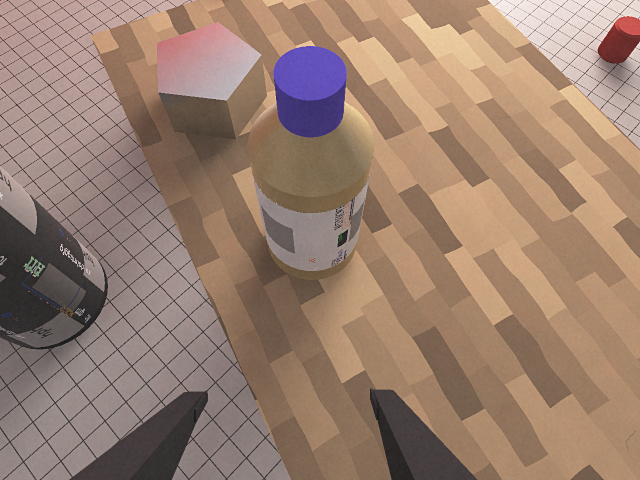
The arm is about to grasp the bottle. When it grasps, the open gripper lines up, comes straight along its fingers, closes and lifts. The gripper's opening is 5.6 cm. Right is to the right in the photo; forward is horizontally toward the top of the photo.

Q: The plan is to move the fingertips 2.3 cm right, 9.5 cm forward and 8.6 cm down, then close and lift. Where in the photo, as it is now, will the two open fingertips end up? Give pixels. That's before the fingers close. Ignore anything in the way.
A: (293, 249) and (386, 248)

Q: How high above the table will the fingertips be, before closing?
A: 2.1 cm

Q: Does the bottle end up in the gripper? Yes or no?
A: No
